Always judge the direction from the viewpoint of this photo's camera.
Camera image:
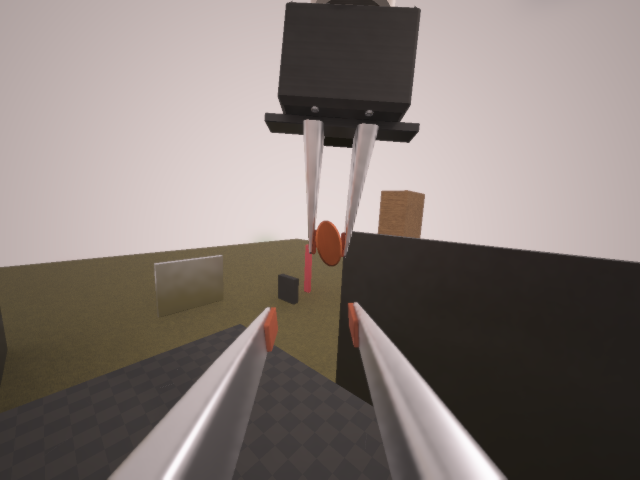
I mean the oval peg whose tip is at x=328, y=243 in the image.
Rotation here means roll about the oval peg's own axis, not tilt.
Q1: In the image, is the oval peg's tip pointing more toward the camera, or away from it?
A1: Toward
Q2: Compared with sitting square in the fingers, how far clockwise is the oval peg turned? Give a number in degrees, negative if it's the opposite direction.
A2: -16.0
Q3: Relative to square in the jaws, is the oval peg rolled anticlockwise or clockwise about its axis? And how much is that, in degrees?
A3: Anticlockwise, 16.0°
